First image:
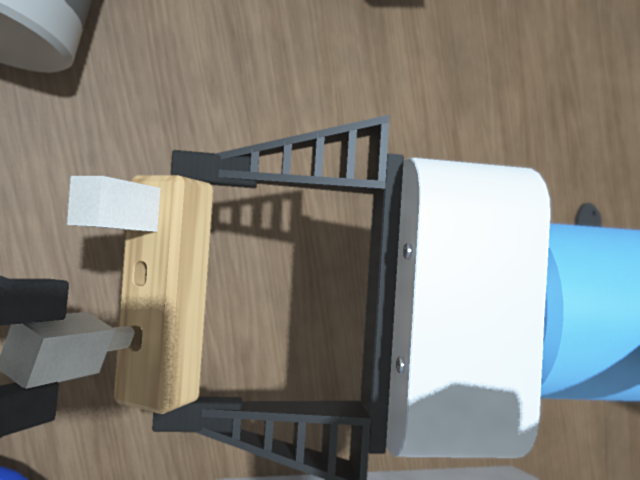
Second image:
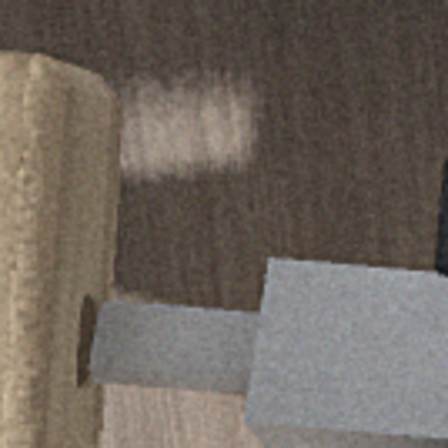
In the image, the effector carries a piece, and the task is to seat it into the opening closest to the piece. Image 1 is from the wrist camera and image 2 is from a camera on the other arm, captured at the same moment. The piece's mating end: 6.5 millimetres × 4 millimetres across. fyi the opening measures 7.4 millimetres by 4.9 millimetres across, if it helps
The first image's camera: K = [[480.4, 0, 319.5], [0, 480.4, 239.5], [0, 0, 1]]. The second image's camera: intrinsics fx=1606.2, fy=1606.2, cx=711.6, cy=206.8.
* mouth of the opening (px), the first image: [135, 338]
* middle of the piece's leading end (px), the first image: [127, 336]
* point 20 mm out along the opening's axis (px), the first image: [77, 349]
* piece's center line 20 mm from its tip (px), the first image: [70, 345]
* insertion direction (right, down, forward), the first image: [0.39, 0.05, 0.92]
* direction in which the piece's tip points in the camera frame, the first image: [0.36, 0.08, 0.93]
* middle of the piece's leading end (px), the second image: [100, 341]
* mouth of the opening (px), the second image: [87, 341]
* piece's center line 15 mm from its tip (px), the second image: [295, 357]
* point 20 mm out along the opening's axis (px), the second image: [354, 355]
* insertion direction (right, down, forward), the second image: [-0.99, -0.06, -0.12]
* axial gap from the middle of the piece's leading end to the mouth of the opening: 0.3 mm
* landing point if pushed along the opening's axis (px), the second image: [96, 341]
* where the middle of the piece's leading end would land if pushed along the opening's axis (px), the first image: [128, 336]
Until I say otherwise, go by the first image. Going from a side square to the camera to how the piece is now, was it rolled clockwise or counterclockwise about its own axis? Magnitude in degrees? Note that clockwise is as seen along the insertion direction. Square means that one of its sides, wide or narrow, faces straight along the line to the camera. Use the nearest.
32 degrees clockwise
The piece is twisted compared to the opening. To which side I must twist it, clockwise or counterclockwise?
Counterclockwise
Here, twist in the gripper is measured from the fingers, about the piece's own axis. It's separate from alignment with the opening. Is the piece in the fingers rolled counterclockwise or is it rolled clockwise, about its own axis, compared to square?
clockwise
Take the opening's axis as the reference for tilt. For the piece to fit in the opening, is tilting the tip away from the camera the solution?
No
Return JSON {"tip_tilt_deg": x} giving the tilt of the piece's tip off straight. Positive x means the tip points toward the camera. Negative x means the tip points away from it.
{"tip_tilt_deg": -2}
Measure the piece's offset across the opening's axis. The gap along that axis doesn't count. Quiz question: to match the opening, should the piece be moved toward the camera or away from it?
Toward it
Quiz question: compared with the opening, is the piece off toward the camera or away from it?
Away from it
